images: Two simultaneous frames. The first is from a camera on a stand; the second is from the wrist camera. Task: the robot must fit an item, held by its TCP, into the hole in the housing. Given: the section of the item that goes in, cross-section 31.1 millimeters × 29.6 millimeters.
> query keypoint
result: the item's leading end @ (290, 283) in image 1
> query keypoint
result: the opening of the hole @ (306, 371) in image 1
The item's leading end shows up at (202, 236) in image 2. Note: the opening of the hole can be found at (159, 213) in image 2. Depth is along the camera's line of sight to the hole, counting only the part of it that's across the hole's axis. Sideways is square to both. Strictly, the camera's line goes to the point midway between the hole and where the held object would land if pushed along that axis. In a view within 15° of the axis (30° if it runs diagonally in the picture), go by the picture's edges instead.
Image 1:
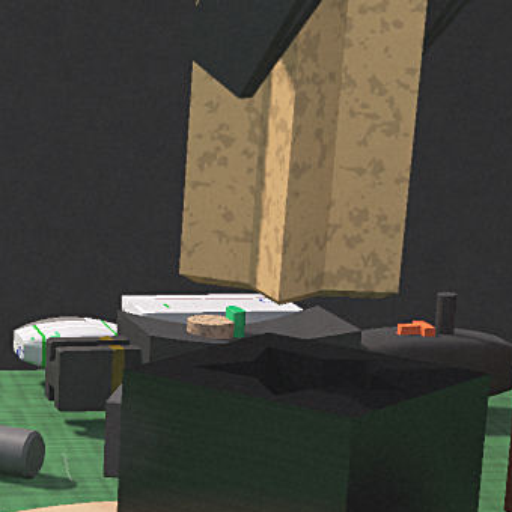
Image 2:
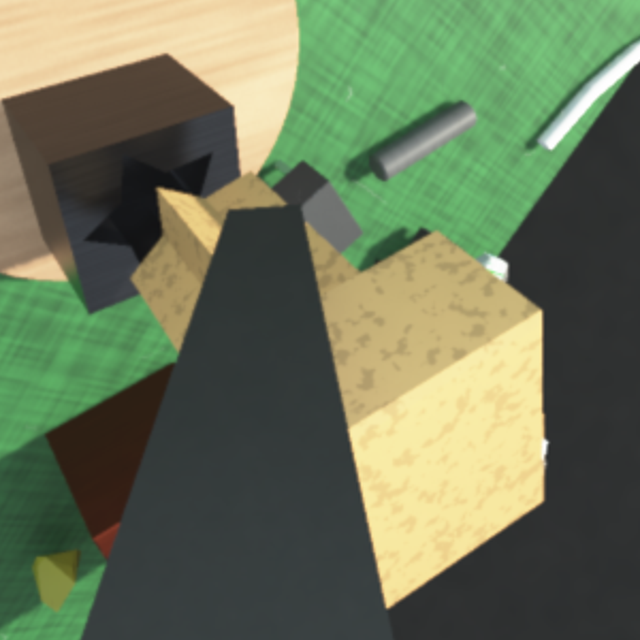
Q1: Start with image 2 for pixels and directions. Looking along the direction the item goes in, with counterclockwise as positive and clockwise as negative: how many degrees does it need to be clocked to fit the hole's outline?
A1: -9.8°
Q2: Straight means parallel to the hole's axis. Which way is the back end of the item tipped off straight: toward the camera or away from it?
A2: The back end is tipped toward the camera.
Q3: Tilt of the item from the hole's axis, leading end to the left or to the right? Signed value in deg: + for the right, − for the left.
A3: 1.4
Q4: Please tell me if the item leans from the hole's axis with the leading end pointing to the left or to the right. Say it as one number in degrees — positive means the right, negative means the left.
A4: 1.4
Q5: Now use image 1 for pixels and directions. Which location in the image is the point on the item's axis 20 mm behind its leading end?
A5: (301, 146)
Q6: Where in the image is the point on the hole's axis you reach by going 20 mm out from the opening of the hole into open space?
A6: (315, 235)
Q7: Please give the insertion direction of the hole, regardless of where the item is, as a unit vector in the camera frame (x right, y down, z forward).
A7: [-0.01, 0.96, 0.27]
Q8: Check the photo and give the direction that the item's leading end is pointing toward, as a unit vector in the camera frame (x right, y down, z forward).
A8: [-0.02, 0.95, 0.31]
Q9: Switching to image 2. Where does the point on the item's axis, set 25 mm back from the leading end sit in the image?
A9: (259, 304)
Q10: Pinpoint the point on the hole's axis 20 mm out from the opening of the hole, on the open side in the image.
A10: (202, 262)
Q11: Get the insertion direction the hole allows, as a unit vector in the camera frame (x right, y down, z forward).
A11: [-0.51, -0.50, 0.70]
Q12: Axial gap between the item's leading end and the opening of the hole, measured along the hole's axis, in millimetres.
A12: 12.6 mm
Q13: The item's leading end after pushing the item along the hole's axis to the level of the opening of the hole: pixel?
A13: (176, 206)
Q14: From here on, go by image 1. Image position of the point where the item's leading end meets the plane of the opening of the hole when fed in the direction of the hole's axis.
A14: (285, 367)
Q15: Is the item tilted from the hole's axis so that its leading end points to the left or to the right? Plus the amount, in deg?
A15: 1.1° left
